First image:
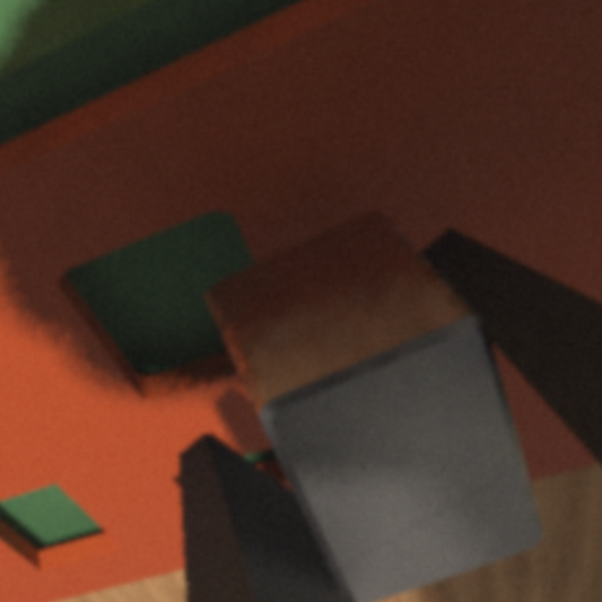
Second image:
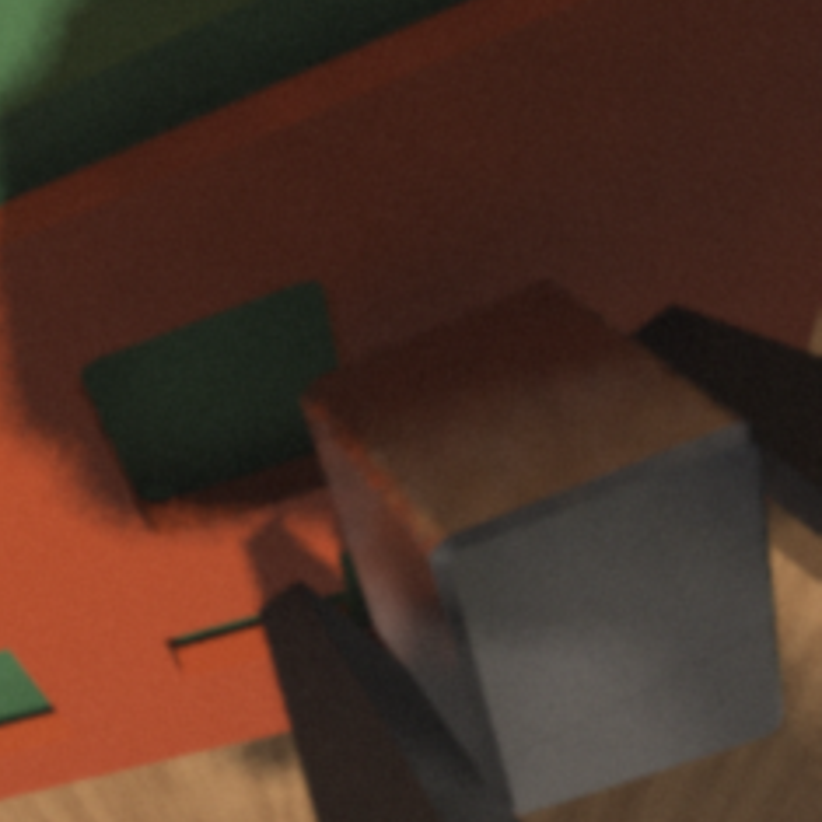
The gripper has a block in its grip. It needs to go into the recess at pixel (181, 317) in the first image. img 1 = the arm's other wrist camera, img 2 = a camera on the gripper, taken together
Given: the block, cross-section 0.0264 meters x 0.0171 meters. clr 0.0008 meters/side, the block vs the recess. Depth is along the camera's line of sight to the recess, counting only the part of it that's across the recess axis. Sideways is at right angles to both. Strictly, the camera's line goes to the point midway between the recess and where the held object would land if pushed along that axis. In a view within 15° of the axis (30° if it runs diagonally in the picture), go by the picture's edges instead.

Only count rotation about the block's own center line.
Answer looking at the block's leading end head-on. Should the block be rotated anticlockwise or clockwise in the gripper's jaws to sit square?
Clockwise
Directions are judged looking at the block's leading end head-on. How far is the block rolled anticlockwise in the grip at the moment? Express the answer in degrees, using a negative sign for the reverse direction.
21.6
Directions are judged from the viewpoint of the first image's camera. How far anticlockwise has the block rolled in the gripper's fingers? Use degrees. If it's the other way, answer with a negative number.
-21.6
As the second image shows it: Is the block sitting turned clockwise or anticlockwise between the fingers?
Clockwise
